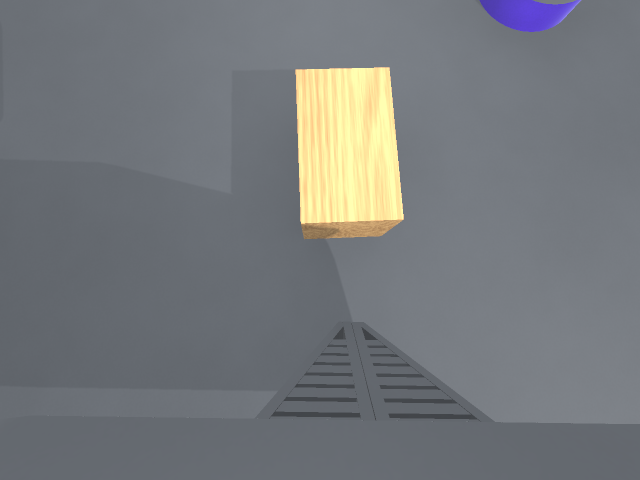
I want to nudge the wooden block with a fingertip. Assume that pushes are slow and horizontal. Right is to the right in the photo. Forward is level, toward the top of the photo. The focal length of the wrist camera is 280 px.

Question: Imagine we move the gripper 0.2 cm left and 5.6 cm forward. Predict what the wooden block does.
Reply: It slides along with almost no turn.
